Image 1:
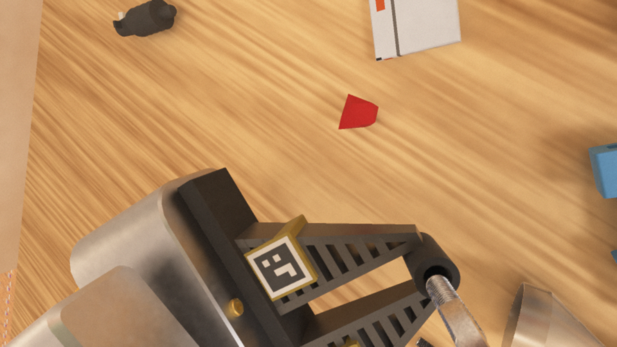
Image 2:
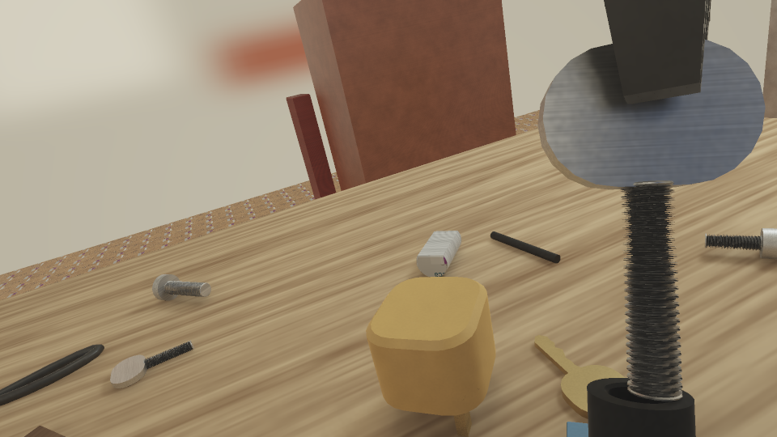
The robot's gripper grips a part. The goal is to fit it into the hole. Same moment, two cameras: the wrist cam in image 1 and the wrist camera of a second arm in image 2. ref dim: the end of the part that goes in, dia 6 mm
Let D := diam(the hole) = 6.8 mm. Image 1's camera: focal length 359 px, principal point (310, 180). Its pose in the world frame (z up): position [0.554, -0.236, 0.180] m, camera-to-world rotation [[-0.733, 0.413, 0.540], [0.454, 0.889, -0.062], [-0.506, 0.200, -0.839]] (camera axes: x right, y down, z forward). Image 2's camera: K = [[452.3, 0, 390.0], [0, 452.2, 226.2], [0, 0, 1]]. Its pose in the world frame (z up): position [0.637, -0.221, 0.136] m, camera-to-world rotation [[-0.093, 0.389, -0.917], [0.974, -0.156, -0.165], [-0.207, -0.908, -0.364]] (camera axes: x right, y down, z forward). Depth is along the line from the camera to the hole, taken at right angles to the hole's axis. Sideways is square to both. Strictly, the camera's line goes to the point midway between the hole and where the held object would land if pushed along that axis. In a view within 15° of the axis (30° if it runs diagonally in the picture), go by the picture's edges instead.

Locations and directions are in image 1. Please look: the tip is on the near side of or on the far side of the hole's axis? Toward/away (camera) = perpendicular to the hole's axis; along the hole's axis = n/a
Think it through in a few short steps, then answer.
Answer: Image 1: tip at (437, 285), hole at (437, 278)
Image 2: tip at (654, 393), hole at (637, 392)
Let g be the gap along the axis, d the offset away from image 1's camera, and s the offset to the right in image 1
s ≈ -0.9 mm
In image 1 it looks 1.4 mm out along the axis: 0.43 g + 0.9 d + 0.01 s = 1.4
In image 2 it looks 0.1 mm out along the axis: 0.95 g + 0.11 d + 0.27 s = 0.1
Solving: g = 0.2 mm, d = 1.5 mm
Final answer: far side
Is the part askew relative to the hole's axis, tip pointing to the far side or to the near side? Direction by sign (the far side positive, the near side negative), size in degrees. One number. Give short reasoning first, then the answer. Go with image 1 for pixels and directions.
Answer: Tip at (437, 285)
20 mm back along its center line: (462, 326)
If it were straight, that would be at (462, 326)
The difference has a component of 0.0 px to the far side
At about 4.77 px/mm, that's 0.0 / 4.77 = 0.0 mm
Its back end leans asin(0.0 / 20) = 0° that way
Final answer: 0
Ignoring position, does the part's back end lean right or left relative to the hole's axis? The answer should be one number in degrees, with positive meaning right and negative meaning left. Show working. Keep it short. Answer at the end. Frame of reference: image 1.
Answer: Tip at (437, 285)
20 mm back along its center line: (462, 326)
If it were straight, that would be at (462, 326)
The difference has a component of 0.0 px right
At about 5.01 px/mm, that's 0.0 / 5.01 = 0.0 mm
Its back end leans asin(0.0 / 20) = 0° that way
Final answer: 0
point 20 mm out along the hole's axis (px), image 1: (461, 317)
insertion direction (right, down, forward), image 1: [0.10, -0.13, 0.99]
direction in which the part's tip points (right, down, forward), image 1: [0.10, -0.13, 0.99]
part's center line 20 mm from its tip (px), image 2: (648, 228)
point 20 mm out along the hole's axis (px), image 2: (632, 230)
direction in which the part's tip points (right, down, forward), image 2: [0.02, 1.00, -0.02]
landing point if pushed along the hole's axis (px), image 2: (654, 394)
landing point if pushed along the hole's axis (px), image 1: (437, 285)
